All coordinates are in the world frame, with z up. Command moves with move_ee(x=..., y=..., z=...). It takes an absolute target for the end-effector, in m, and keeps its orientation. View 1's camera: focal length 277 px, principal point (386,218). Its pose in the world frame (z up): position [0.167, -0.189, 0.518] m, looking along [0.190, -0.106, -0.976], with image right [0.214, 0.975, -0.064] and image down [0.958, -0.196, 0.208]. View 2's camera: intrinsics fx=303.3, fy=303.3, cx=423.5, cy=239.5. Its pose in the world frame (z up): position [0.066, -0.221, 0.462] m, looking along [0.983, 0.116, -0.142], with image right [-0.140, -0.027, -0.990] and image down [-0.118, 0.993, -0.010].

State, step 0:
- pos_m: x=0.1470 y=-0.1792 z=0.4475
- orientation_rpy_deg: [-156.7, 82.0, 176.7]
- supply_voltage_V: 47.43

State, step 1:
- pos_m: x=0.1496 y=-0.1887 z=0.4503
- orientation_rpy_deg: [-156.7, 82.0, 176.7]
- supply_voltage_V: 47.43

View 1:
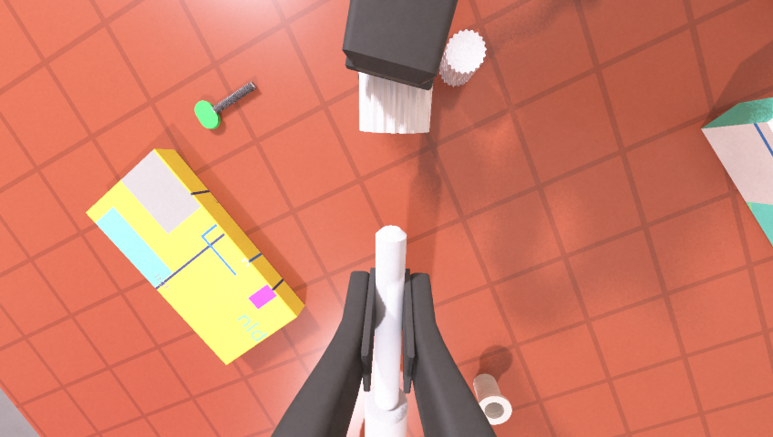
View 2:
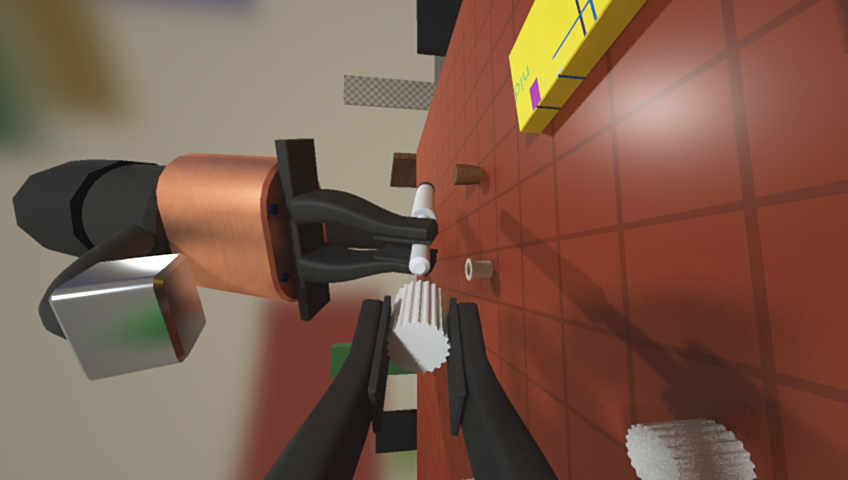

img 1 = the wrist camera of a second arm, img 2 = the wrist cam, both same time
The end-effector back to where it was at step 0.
move_ee(x=0.1470, y=-0.1792, z=0.4475)
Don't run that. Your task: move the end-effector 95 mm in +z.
move_ee(x=0.1496, y=-0.1887, z=0.5453)
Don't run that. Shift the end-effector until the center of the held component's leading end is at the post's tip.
move_ee(x=0.1737, y=-0.1948, z=0.4479)
